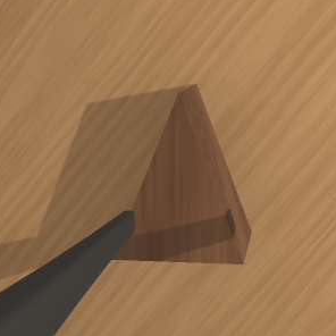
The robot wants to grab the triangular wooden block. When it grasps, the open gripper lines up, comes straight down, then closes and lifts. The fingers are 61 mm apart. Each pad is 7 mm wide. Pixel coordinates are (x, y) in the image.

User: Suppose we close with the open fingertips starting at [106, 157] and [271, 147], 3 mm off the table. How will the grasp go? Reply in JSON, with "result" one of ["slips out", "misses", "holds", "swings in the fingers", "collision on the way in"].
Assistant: {"result": "holds"}
